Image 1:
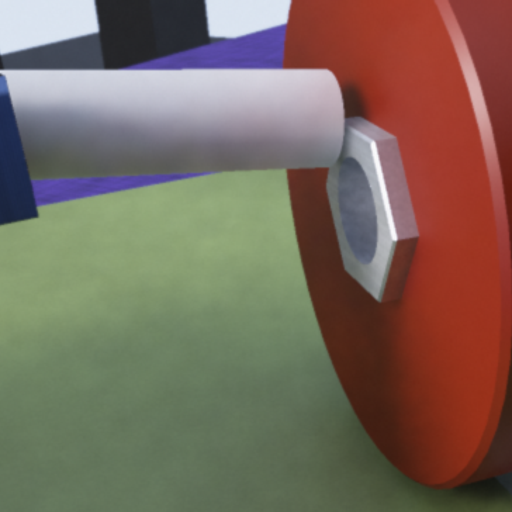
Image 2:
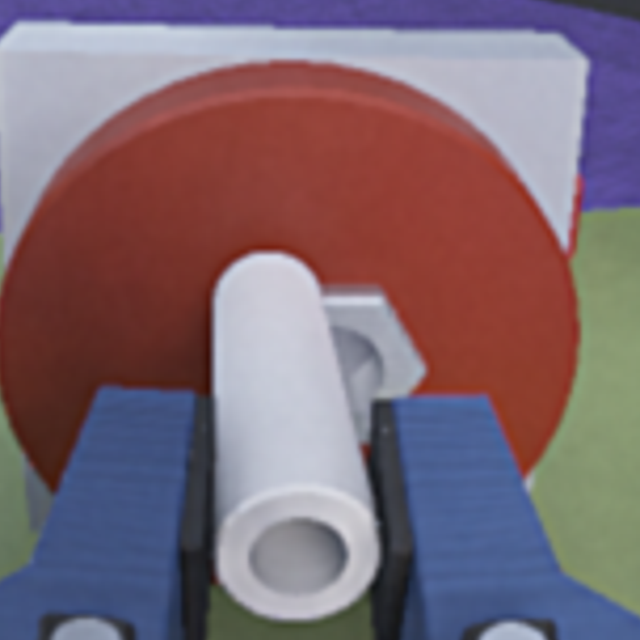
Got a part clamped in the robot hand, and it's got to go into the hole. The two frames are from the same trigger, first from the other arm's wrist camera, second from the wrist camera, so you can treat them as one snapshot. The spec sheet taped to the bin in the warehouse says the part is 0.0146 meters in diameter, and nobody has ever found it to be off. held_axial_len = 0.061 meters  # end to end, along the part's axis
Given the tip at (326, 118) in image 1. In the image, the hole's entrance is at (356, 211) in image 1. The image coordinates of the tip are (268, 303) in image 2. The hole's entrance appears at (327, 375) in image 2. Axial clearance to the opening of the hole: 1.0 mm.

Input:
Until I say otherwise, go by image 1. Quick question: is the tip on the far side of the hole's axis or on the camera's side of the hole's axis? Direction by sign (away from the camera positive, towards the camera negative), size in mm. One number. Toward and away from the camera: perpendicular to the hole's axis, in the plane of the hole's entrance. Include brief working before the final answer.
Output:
Image 1: tip at (326, 118), hole at (356, 211)
Image 2: tip at (268, 303), hole at (327, 375)
Let g be the gap along the axis, d the offset away from image 1's camera, and s the offset downward in image 1
s ≈ -14.3 mm
In image 1 it looks 2.3 mm out along the axis: 0.94 g + 0.33 d + 0.02 s = 2.3
In image 2 it looks -6.9 mm across the axis (right is positive): -0.99 d + 0.15 s = -6.9
Solving: g = 1.1 mm, d = 4.8 mm
Answer: 4.8

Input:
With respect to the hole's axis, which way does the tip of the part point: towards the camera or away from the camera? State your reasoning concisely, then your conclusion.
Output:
Tip at (326, 118)
30 mm back along its center line: (127, 123)
If it were straight, that would be at (128, 145)
The difference has a component of 1.7 px towards the camera
At about 1.02 px/mm, that's 1.7 / 1.02 = 1.7 mm
Its rear end leans asin(1.7 / 30) = 3° that way, so its tip points away from the camera
Answer: Away

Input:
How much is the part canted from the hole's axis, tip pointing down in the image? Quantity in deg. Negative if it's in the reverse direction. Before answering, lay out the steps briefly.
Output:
Tip at (326, 118)
30 mm back along its center line: (127, 123)
If it were straight, that would be at (128, 145)
The difference has a component of 21.5 px up in the image
At about 7.23 px/mm, that's 21.5 / 7.23 = 3.0 mm
Its rear end leans asin(3.0 / 30) = 6° that way, so its tip points down in the image
Answer: 6
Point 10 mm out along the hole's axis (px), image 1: (293, 221)
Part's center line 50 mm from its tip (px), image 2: (290, 492)
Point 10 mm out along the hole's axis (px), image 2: (332, 413)
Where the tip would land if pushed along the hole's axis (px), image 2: (267, 299)
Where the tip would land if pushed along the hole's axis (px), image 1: (332, 118)

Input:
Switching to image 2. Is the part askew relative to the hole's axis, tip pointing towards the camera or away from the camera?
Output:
Away

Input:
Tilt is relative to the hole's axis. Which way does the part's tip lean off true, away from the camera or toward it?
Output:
Away

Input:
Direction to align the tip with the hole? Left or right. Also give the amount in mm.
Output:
Right, 7.5 mm

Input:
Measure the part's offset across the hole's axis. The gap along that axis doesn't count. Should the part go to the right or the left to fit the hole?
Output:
It should go to the right.
